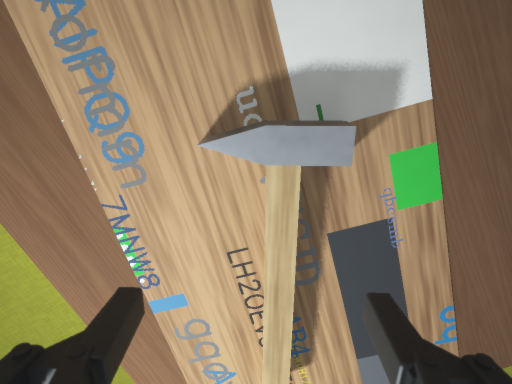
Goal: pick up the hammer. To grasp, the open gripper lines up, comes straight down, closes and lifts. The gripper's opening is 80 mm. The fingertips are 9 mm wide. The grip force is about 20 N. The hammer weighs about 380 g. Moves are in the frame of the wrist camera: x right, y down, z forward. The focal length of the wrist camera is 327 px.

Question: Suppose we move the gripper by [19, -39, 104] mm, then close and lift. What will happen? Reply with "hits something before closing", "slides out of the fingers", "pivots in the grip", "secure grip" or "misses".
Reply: secure grip

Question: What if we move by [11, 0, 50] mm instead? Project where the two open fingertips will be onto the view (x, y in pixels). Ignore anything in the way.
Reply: [198, 269] and [353, 272]

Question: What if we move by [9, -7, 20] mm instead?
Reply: [181, 269] and [370, 273]
